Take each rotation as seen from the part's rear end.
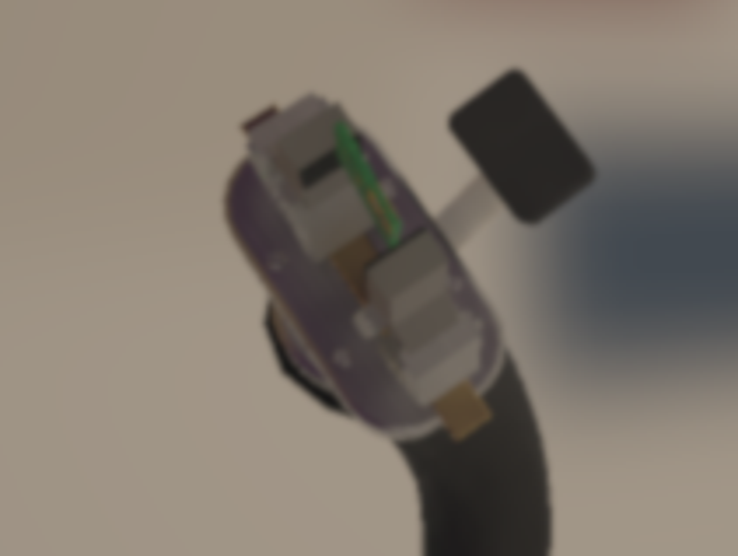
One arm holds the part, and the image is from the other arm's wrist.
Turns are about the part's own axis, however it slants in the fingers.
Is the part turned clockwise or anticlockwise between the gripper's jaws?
Anticlockwise
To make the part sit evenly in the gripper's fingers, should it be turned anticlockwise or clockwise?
Clockwise
